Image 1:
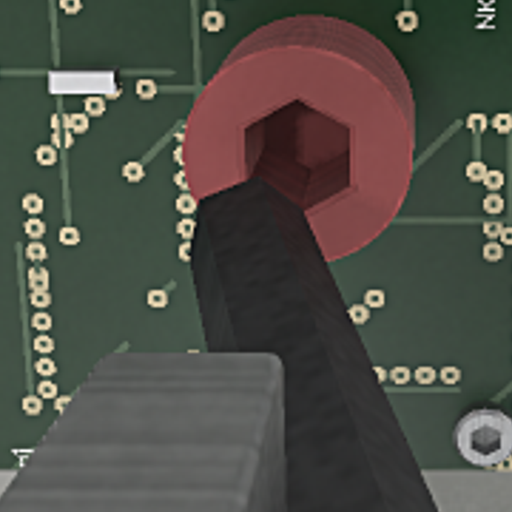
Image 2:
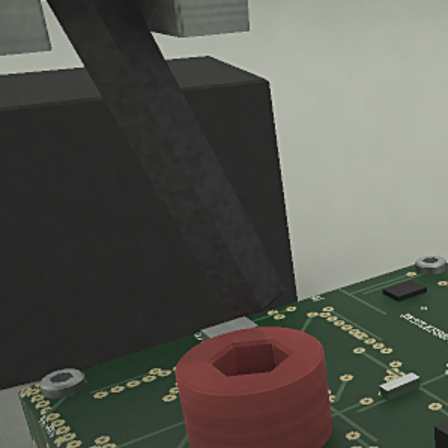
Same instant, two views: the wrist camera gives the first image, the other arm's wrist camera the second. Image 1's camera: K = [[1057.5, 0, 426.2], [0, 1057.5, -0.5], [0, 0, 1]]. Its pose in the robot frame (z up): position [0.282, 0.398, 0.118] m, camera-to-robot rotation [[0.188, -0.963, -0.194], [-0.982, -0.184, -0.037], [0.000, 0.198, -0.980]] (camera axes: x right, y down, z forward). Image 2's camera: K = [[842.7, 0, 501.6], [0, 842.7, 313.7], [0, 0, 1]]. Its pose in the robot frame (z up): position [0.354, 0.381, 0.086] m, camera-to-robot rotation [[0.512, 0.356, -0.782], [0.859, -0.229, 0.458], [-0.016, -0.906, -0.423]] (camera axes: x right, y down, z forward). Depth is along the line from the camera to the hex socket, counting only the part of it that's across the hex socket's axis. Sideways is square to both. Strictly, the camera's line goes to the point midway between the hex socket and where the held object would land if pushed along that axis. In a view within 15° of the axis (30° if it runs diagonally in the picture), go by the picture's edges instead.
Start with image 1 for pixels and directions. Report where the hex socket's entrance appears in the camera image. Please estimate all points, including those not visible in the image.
[296, 159]

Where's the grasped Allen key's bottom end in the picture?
[244, 227]

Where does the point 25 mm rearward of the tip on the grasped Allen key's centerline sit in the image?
[308, 424]

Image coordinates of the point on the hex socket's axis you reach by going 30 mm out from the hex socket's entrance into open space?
[232, 343]

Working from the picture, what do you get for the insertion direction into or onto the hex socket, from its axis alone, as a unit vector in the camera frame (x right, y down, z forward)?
[0.00, -0.20, 0.98]

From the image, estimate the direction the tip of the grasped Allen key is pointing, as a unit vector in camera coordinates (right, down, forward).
[-0.30, -0.25, 0.92]

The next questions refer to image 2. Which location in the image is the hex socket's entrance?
[250, 356]

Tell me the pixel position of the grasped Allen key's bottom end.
[255, 300]

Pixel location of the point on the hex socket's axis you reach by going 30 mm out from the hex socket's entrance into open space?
[214, 136]

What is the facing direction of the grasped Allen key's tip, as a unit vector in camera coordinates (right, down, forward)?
[0.29, 0.79, 0.54]

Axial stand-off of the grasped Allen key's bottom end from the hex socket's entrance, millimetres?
6 mm

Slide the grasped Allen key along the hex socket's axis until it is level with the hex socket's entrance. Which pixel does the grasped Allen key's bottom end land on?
[261, 340]

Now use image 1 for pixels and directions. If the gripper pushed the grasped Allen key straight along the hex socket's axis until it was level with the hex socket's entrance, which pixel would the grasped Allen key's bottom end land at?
[257, 197]

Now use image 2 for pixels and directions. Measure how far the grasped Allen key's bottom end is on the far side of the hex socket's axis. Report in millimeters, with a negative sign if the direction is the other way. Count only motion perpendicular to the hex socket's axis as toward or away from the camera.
4

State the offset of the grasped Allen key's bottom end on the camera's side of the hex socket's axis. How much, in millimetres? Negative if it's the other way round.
-4

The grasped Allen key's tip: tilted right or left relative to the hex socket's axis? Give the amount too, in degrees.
right, 18 degrees

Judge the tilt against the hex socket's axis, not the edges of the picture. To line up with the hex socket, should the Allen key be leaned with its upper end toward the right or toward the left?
Its upper end should be leaned toward the right.

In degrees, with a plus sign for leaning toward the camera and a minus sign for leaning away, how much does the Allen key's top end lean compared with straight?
+4°

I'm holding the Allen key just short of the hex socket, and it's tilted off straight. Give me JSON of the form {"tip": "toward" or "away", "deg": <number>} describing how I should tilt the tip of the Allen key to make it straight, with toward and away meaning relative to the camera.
{"tip": "toward", "deg": 4}

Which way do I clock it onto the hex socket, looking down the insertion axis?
Counterclockwise

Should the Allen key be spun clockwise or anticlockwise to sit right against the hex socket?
anticlockwise

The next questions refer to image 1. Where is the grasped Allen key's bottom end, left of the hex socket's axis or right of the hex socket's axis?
left

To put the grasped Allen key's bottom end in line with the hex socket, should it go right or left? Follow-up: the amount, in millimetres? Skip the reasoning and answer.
right, 2 mm
